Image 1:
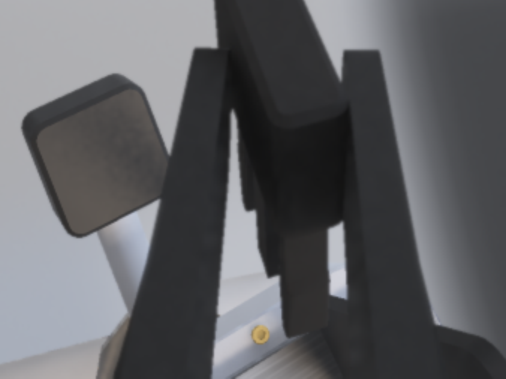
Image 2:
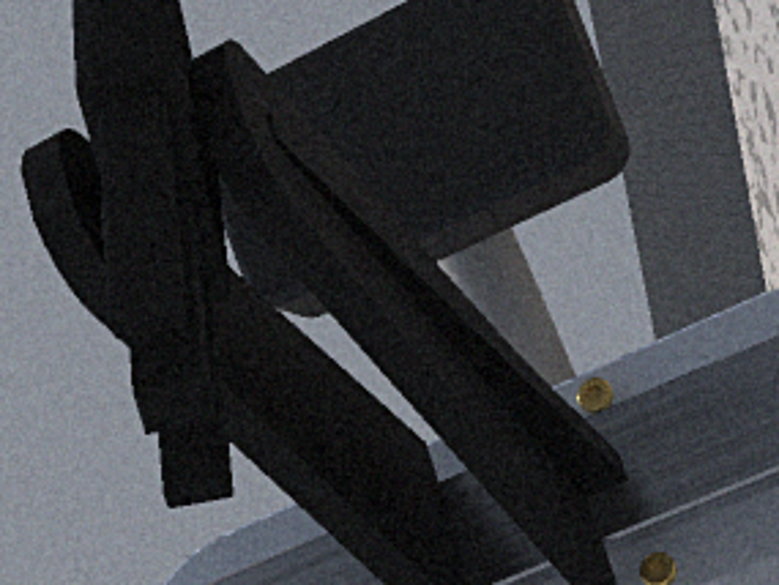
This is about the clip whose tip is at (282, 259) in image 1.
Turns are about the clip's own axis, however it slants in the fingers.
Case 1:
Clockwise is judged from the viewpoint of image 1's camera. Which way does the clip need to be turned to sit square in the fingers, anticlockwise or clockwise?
clockwise

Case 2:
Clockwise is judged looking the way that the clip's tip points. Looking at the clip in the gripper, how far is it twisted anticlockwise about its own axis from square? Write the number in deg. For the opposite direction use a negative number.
17.9

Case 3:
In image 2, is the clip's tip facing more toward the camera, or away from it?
toward
